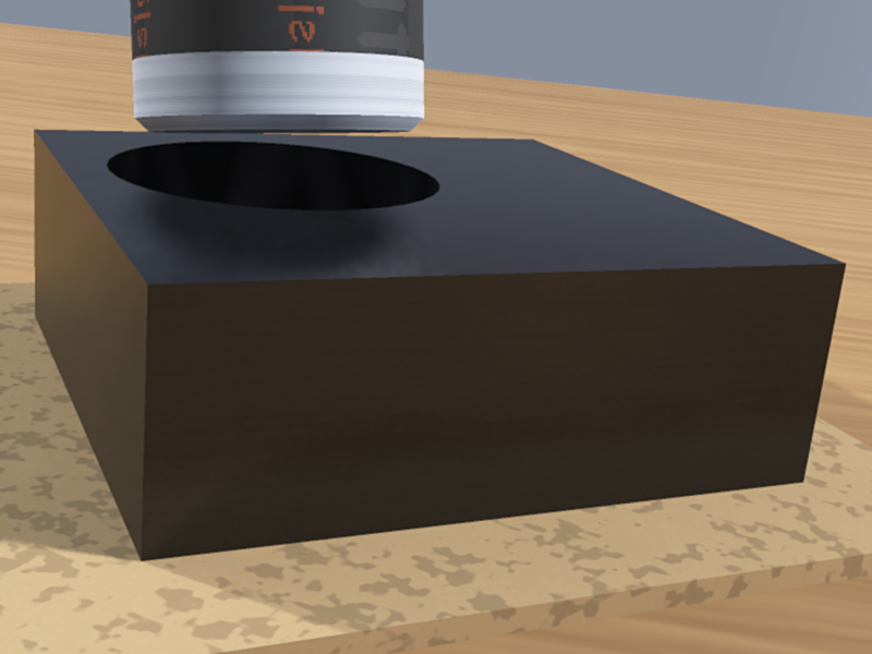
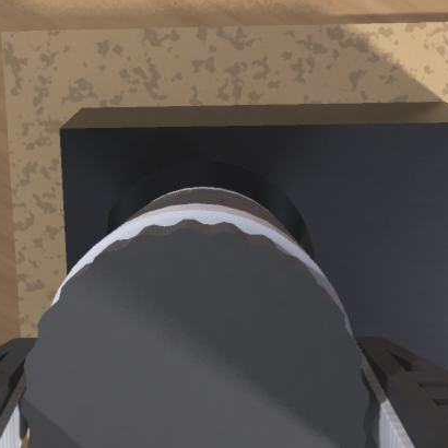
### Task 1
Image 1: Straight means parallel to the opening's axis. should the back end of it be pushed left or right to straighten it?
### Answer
right
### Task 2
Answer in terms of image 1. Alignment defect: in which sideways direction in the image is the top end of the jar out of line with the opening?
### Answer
Left
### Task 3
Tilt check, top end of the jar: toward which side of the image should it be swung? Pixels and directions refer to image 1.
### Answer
Right
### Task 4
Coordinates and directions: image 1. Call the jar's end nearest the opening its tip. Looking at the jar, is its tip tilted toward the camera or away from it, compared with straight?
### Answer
toward
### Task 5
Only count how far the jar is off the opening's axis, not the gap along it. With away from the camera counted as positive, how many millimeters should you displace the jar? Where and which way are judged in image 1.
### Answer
1.2 mm
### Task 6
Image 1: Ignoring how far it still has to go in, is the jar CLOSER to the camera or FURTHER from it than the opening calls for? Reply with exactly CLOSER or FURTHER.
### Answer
CLOSER
